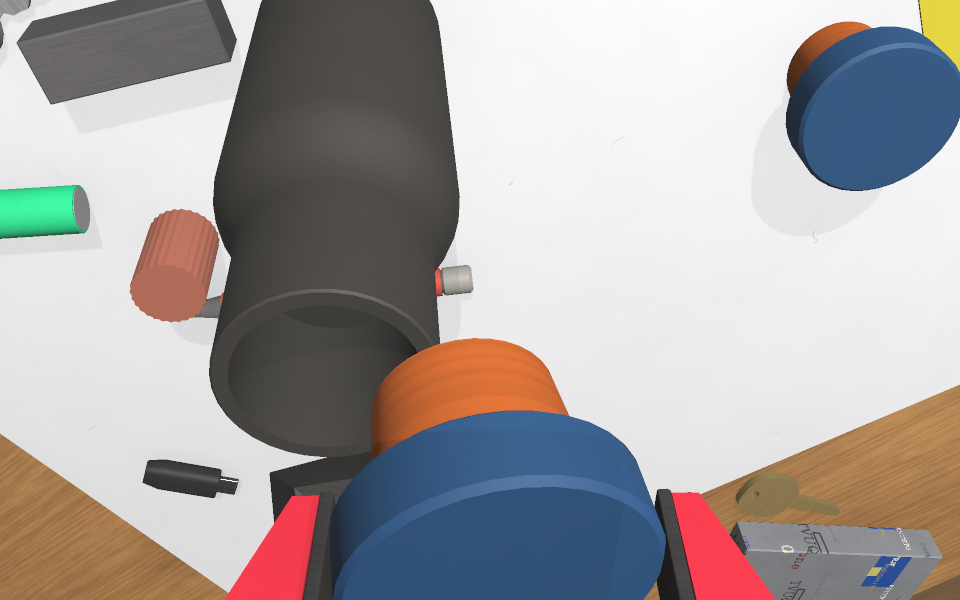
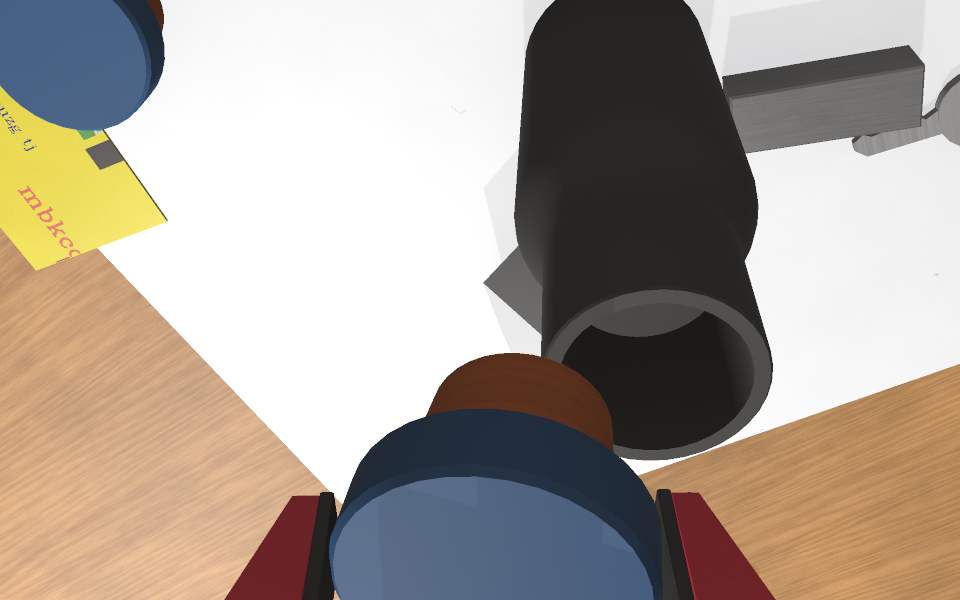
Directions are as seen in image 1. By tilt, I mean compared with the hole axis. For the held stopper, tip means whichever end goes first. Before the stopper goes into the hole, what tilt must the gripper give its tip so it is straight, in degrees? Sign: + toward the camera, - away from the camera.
-2°

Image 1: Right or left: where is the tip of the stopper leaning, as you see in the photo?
left

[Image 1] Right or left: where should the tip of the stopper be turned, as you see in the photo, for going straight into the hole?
right

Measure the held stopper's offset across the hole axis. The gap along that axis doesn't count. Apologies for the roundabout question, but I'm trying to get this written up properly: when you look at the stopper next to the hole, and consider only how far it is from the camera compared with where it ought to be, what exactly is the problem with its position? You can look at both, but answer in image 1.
It's too close to the camera

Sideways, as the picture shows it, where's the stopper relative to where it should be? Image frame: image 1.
Too far right

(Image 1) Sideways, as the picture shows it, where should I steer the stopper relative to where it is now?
Further left

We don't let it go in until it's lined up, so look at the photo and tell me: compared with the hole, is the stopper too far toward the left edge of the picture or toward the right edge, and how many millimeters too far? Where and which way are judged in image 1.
Toward the right edge, 22 mm
